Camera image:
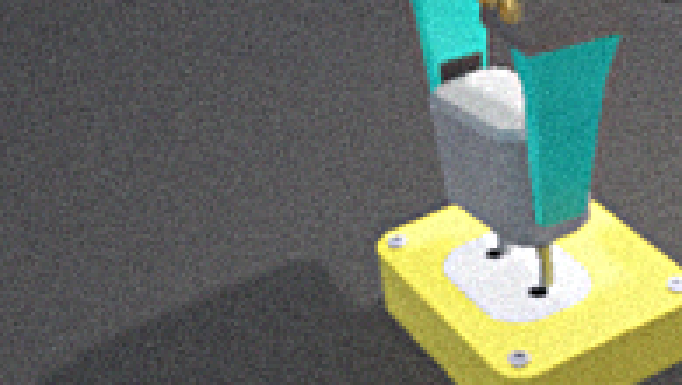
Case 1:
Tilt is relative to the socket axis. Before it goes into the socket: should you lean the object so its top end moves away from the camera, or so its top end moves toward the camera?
toward
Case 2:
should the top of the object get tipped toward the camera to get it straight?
yes
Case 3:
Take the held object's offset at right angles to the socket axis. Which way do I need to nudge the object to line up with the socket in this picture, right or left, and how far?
Left, 3 mm
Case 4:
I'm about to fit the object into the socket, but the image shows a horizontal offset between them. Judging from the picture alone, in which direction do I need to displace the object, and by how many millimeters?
Left, 3 mm.
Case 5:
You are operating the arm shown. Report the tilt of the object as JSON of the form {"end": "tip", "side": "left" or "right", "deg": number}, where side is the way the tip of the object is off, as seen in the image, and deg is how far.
{"end": "tip", "side": "right", "deg": 5.3}
